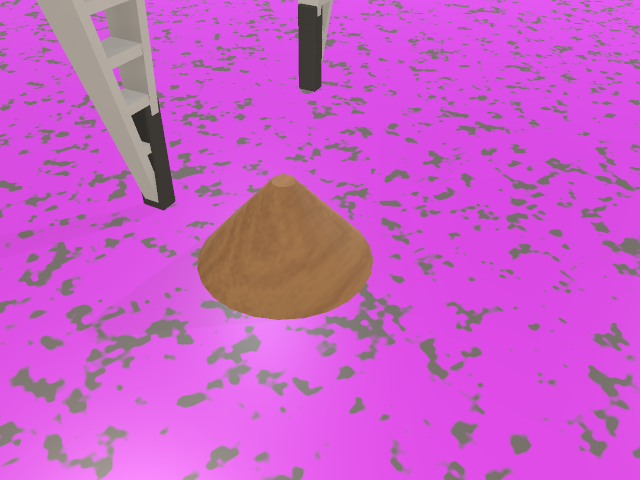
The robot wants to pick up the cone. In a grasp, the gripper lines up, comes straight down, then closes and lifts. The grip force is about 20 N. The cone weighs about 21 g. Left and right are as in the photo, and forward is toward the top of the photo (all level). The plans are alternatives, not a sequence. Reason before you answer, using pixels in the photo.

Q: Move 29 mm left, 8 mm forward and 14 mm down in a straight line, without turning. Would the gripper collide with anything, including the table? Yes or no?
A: Path of the gripper's tip: (246, 136) to (172, 157)
Height above the table: 36 mm to 22 mm
Nothing is in the way.
Answer: No

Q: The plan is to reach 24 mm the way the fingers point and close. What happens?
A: Open fingertips: (177, 260) and (306, 144)
Their height above the table: 12 mm
Way in: clear.
The fingers overlap it by 1 mm from their tips.
They only catch its edge, so the first finger pushes it aside.
Answer: A finger catches its edge, and pushes it aside.
